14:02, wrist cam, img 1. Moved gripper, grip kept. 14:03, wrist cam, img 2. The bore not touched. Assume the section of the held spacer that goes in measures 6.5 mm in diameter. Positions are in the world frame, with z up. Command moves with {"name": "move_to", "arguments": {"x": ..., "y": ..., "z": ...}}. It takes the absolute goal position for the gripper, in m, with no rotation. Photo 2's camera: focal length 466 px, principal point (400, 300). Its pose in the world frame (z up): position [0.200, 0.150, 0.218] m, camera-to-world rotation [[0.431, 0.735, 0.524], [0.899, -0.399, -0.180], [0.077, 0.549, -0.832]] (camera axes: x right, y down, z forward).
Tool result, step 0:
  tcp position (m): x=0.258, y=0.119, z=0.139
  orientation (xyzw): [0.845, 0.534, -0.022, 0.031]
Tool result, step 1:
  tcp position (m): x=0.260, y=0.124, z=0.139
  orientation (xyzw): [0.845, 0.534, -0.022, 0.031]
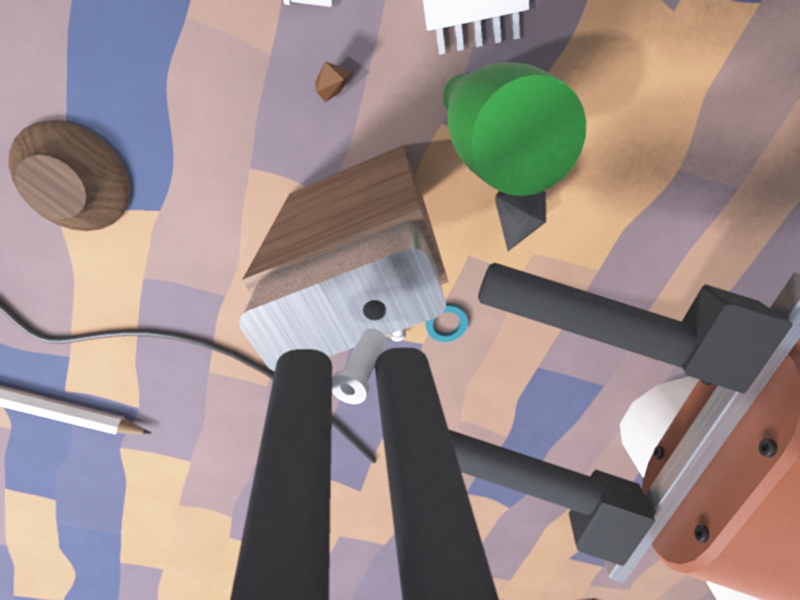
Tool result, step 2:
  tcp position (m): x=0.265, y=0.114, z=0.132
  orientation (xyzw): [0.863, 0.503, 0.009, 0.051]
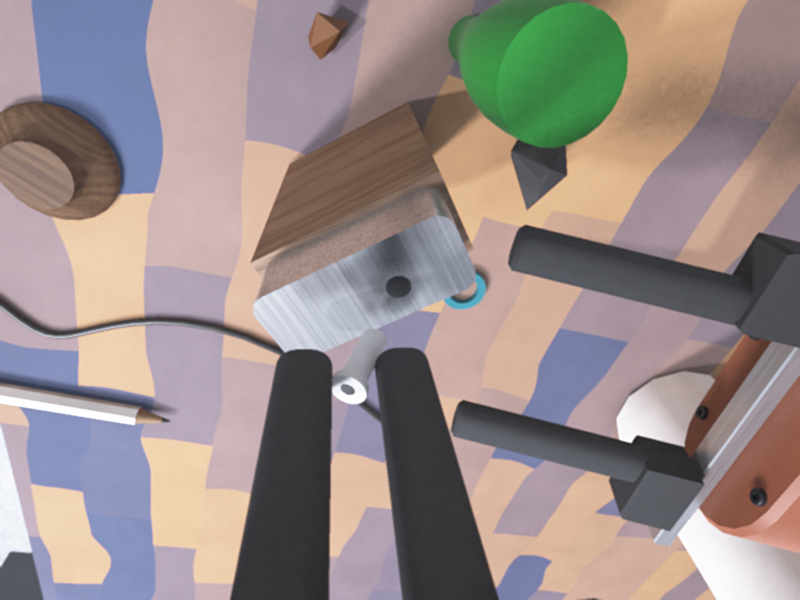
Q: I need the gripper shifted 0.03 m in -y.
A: {"name": "move_to", "arguments": {"x": 0.265, "y": 0.084, "z": 0.132}}
